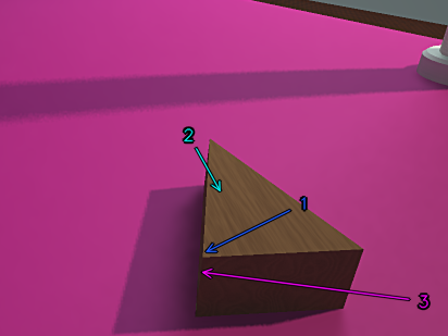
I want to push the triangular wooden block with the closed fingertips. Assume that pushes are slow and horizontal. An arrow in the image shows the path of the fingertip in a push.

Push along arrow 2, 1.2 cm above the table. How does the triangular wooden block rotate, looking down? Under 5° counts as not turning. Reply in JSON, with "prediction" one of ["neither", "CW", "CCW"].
{"prediction": "neither"}
